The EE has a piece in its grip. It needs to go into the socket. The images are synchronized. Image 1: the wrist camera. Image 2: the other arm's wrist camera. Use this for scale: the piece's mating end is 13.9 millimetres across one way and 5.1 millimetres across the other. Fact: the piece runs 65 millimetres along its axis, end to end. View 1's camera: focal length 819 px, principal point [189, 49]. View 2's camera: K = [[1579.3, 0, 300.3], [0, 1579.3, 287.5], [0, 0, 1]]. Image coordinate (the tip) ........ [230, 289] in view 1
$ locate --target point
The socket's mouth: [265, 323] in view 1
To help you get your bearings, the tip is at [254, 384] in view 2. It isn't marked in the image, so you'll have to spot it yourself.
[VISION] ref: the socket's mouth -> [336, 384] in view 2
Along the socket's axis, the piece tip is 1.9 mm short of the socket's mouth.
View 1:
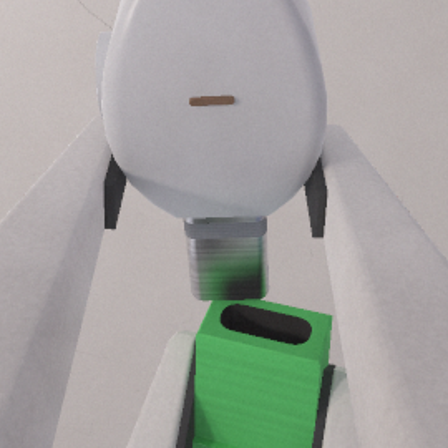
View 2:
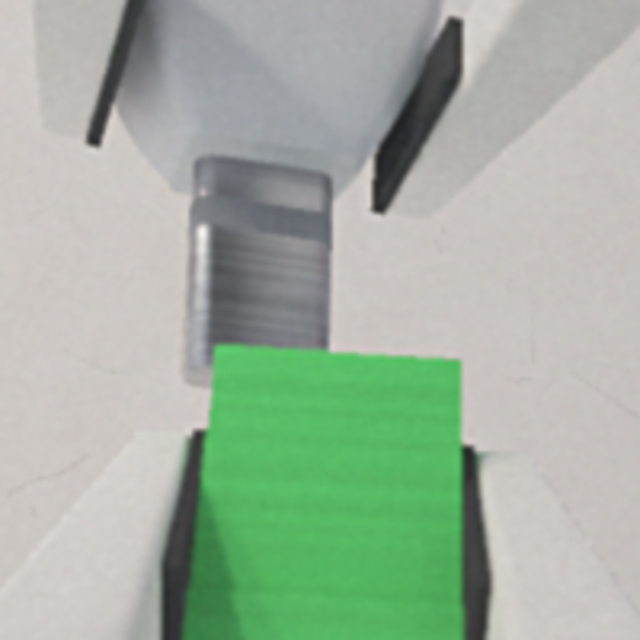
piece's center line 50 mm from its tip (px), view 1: [212, 44]
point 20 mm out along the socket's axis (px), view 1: [270, 225]
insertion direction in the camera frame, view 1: [0.00, 0.92, 0.38]
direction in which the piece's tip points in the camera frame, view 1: [0.08, 0.87, 0.48]
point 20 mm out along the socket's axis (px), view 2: [346, 203]
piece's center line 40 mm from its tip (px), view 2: [267, 24]
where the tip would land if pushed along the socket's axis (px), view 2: [253, 403]
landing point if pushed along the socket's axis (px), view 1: [229, 298]
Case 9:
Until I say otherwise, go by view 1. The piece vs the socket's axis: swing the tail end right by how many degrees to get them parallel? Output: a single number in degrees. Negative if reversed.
4
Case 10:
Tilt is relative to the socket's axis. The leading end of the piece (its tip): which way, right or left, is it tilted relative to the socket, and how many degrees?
Right, 4°
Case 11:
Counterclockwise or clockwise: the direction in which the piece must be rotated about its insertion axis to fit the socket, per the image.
clockwise
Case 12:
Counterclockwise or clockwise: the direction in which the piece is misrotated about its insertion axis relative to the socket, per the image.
counterclockwise
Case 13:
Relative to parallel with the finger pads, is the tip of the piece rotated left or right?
right
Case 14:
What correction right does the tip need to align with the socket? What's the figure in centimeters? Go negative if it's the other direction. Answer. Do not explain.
0.63
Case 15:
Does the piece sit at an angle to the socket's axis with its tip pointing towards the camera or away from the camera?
away
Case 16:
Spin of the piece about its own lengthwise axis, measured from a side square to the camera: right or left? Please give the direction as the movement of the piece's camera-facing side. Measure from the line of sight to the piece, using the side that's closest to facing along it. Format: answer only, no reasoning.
left
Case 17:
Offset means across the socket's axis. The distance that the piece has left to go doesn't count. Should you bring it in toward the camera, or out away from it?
In toward the camera
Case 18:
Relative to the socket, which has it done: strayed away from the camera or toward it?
away
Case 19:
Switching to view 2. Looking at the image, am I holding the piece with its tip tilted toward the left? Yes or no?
No
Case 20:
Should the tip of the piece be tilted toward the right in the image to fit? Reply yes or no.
no
